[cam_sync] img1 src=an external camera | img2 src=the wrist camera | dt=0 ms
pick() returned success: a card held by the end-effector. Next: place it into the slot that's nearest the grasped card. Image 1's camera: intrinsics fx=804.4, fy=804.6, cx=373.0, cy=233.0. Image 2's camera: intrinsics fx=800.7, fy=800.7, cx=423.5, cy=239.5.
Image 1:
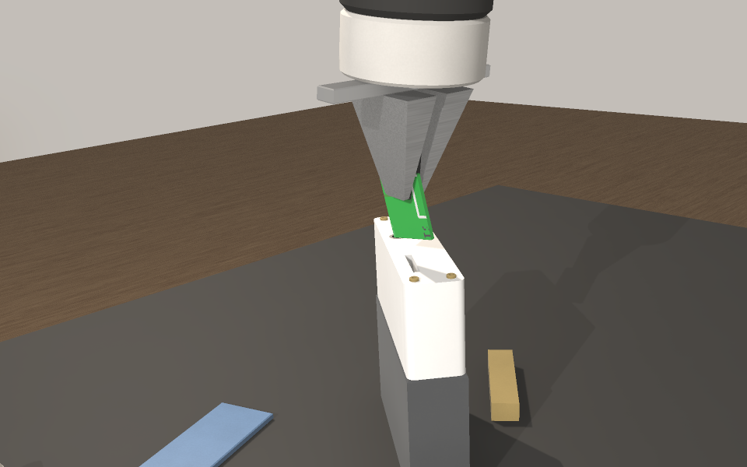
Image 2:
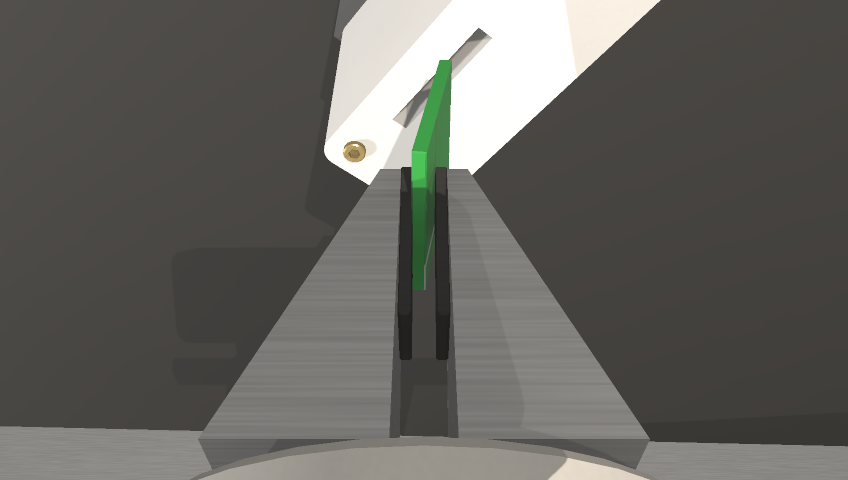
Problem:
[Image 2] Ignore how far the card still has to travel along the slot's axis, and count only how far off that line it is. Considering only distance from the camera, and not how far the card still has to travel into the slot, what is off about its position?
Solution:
It is too far from the camera

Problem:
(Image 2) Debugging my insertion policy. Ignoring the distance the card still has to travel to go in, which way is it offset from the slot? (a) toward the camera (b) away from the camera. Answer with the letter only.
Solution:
b

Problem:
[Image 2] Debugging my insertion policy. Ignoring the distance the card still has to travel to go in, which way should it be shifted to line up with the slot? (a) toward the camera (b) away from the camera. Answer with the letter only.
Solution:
a

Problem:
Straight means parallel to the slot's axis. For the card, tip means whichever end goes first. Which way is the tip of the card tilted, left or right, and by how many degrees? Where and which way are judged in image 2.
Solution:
Right, 7 degrees

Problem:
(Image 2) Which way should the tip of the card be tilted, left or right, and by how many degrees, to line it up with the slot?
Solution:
Left, 7 degrees

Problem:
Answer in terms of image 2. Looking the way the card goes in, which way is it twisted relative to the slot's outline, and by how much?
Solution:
Counterclockwise, 39°

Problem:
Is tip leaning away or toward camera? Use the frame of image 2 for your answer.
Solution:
away

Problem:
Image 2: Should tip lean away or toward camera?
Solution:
toward
